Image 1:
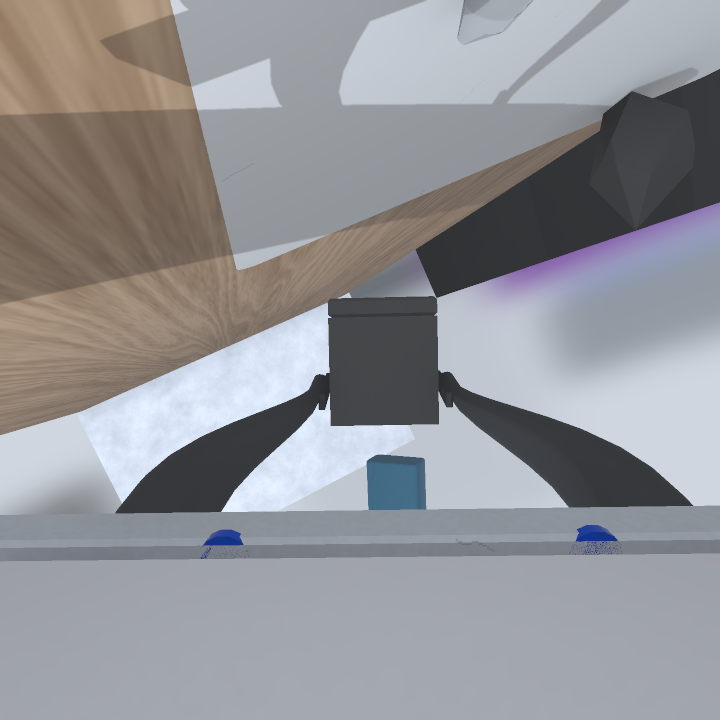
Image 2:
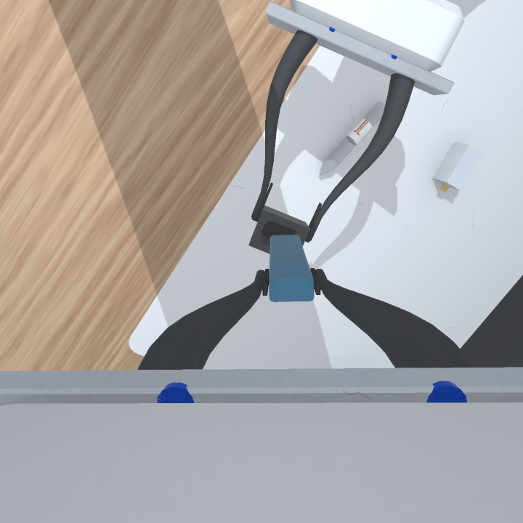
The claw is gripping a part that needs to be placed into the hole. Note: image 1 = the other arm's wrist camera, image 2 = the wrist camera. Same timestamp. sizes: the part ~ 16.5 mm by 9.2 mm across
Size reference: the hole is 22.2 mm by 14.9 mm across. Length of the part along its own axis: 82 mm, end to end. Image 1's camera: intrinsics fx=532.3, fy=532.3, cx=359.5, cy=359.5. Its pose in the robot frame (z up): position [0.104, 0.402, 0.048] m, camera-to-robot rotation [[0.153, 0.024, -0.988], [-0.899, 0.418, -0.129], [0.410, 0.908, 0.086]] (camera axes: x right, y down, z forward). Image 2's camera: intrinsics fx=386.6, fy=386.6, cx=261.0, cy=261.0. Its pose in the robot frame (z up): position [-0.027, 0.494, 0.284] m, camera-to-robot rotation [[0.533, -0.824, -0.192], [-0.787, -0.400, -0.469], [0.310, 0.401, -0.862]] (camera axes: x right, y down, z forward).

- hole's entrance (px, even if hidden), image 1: (383, 419)
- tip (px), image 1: (395, 459)
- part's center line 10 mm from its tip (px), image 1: (396, 491)
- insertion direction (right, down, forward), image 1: [-0.02, -1.00, -0.04]
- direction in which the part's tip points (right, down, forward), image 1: [-0.04, -1.00, -0.07]
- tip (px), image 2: (284, 242)
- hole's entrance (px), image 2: (279, 237)
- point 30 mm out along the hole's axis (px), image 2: (279, 246)
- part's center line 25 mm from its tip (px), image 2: (286, 253)
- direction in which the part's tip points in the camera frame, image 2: [0.03, -0.26, 0.97]
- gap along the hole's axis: 12.4 mm
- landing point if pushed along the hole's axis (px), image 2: (284, 239)
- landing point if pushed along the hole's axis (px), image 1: (394, 418)
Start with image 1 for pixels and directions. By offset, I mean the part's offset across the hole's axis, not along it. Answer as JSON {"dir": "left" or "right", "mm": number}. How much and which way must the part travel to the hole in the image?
{"dir": "left", "mm": 3.3}
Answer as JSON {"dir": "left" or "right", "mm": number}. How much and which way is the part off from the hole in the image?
{"dir": "right", "mm": 3.3}
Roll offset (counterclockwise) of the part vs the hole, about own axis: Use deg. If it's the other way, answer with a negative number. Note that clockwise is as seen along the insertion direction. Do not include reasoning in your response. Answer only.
24
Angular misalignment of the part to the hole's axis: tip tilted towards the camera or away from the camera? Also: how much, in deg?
2° towards
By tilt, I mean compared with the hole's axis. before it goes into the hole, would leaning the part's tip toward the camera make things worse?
yes
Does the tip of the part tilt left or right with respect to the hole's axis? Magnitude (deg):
1° left
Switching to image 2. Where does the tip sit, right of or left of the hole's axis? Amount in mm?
3.1 mm right
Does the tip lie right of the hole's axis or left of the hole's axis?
right
